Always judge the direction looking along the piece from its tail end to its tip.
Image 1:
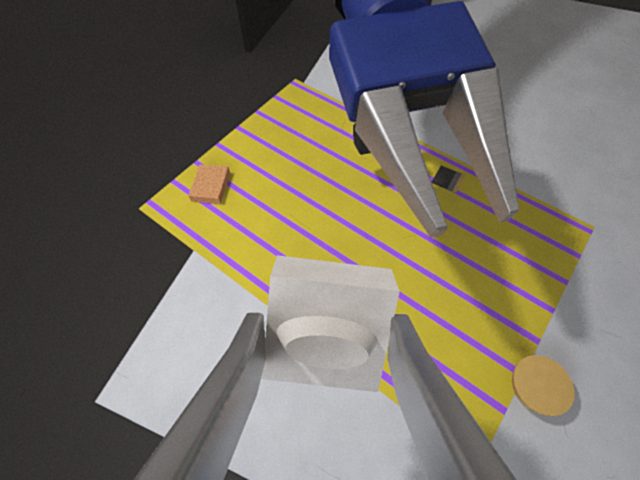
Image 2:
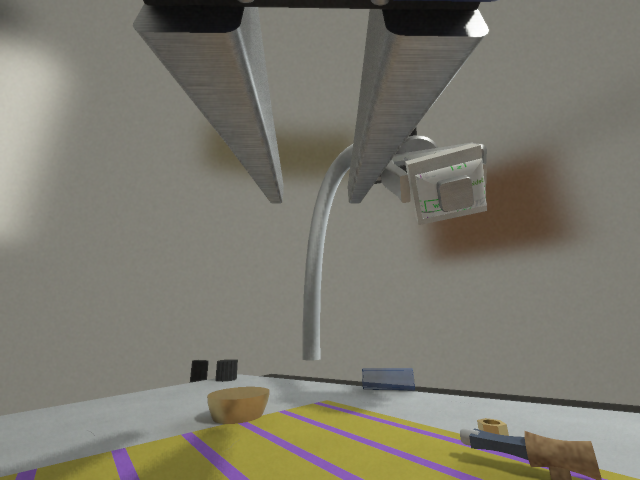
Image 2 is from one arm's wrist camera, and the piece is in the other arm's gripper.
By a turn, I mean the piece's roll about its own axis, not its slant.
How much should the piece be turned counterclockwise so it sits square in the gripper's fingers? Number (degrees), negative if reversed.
7
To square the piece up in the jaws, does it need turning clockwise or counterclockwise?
counterclockwise
